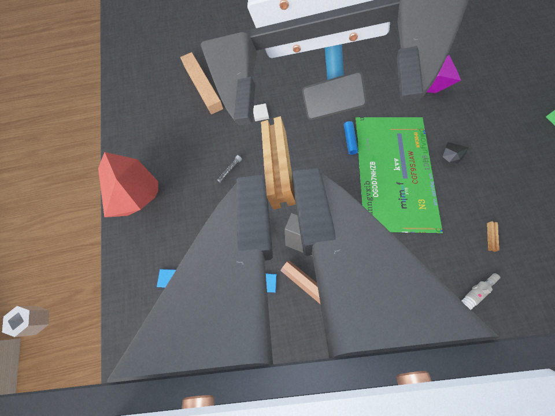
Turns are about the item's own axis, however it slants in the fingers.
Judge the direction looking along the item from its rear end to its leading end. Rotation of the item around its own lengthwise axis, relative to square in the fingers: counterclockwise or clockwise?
counterclockwise

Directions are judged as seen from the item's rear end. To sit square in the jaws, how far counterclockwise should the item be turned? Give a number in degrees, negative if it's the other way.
-11.4
